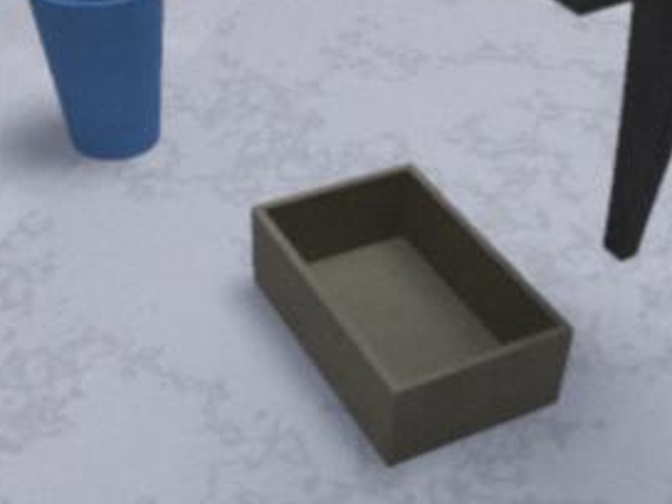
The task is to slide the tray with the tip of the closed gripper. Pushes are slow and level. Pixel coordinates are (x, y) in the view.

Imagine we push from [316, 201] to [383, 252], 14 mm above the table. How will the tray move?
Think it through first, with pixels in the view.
In the view, it goes mostly right.
The center of mass is at [399, 311].
The push's line passes above the center of mass.
Pushing right, above the center of mass, turns it clockwise.
Answer: It slides, and turns clockwise by about 5° (seen from above).
